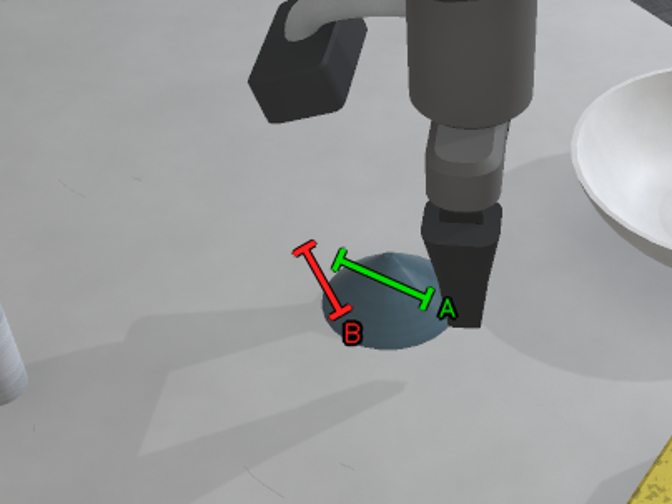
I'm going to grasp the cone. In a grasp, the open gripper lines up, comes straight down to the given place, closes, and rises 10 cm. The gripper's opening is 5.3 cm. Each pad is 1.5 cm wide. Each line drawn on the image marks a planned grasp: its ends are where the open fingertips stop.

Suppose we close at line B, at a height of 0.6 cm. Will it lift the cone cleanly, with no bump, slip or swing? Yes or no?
No
